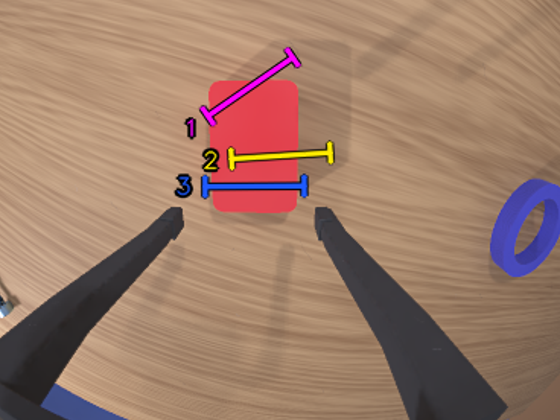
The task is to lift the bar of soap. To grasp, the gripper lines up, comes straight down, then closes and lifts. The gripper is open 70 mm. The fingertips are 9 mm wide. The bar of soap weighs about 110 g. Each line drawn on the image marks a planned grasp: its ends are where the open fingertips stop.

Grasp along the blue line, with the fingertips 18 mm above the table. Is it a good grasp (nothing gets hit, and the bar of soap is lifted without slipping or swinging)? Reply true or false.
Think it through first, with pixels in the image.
Open fingertips: (205, 186) and (304, 185)
Way in: clear.
The fingers overlap it by 8 mm from their tips.
Width at the pads: 57 mm
Once gripped, the pads press on it head-on.
Weight: about 110 g
Center of mass: (254, 145), 28 mm horizontally from the middle of where it's gripped
The pads can hold that.
Answer: true
